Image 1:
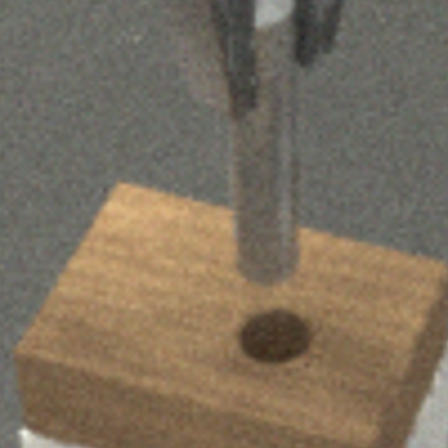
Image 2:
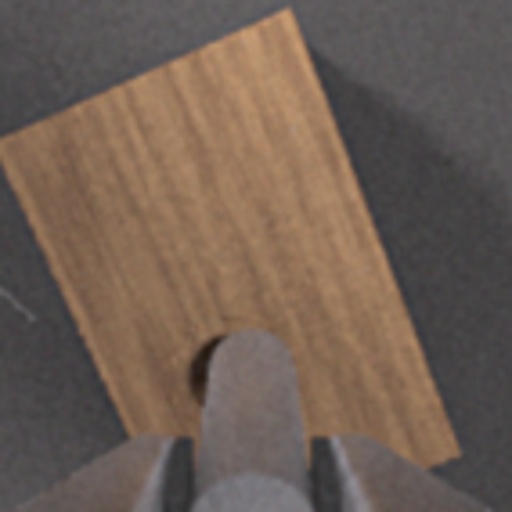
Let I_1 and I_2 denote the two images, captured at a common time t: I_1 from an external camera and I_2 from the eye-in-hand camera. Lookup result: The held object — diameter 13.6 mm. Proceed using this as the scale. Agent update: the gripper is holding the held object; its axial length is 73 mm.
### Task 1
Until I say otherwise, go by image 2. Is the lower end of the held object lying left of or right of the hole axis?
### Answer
Right
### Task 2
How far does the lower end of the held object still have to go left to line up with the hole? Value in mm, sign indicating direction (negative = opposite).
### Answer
+3.6
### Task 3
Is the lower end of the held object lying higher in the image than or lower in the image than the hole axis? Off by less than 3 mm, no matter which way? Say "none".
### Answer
Higher
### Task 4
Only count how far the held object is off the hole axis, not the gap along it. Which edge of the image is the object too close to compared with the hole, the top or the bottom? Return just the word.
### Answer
top
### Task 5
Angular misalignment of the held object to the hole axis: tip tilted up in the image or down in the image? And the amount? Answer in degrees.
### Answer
1° up
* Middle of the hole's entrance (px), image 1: (275, 333)
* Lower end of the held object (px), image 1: (267, 261)
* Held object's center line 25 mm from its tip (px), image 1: (264, 179)
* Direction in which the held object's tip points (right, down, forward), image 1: [-0.04, 0.78, 0.62]
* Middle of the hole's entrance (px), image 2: (231, 379)
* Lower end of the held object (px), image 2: (252, 371)
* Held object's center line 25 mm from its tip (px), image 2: (252, 412)
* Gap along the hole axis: 16.1 mm
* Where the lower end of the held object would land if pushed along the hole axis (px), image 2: (252, 350)
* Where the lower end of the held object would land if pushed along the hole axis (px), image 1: (270, 311)
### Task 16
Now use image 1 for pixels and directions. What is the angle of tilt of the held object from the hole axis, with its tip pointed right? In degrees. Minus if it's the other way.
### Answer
0
